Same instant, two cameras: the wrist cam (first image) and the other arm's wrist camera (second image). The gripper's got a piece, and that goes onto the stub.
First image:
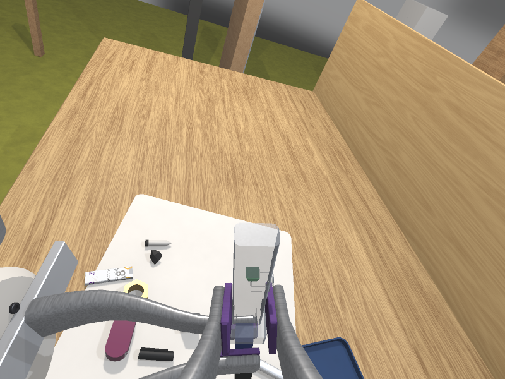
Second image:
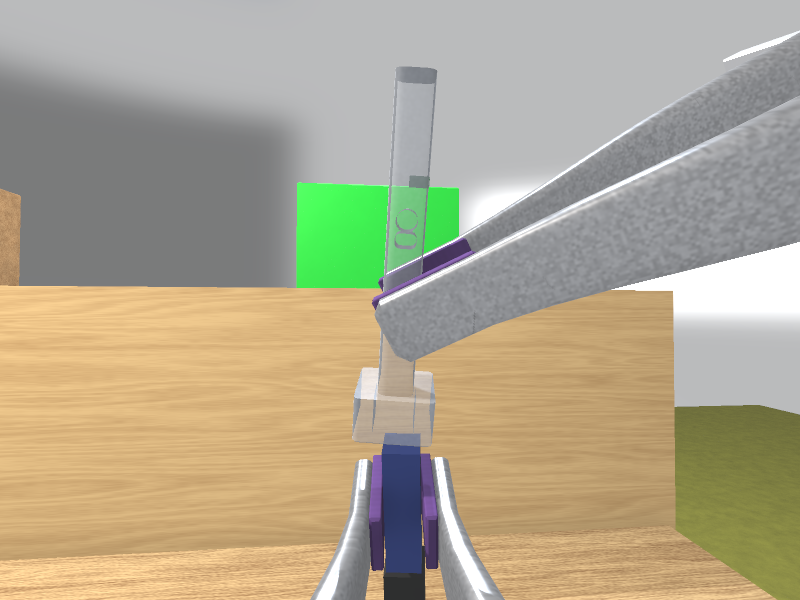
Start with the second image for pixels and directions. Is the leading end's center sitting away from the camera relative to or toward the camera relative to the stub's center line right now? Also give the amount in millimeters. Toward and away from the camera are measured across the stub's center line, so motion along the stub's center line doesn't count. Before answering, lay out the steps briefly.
The second image: leading end at (393, 425), stub at (401, 443)
The first image: leading end at (245, 324), stub at (244, 332)
Let g be the gap along the axis, d the offset away from the second image's camera, and s the offset to the right in the second image
s ≈ -1.6 mm
In the second image it looks 3.7 mm out along the axis: 0.84 g + 0.54 d + 0.01 s = 3.7
In the first image it looks 0.5 mm across the axis (right is positive): 1.0 d + 0.08 s = 0.5
Solving: g = 4.0 mm, d = 0.6 mm
=> away, 0.6 mm
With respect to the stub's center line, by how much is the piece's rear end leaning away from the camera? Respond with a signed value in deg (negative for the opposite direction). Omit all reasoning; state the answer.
+1
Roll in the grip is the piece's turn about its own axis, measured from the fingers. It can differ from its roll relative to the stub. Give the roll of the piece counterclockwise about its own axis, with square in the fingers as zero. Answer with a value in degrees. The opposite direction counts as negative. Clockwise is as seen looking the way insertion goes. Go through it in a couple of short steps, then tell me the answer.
Across its leading end, its midline runs from (356, 422) to (430, 427)
Square in the fingers, that would run from (356, 422) to (430, 427)
So it's rolled about 0°
=> 0
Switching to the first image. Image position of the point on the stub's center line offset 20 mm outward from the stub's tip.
(244, 311)
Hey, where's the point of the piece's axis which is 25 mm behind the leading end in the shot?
(248, 301)
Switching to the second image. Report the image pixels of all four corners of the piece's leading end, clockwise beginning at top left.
(360, 405), (429, 410), (431, 448), (351, 442)
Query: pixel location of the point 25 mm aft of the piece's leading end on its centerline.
(400, 311)
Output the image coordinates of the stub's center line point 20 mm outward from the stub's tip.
(399, 355)
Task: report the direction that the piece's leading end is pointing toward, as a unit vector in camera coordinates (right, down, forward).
[-0.06, 0.97, 0.23]
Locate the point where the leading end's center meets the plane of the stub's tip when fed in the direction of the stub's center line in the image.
(393, 441)
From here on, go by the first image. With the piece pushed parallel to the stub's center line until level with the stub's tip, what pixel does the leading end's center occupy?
(245, 328)
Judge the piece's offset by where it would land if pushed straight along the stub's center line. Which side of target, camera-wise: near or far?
Far.
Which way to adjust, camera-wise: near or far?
Near.
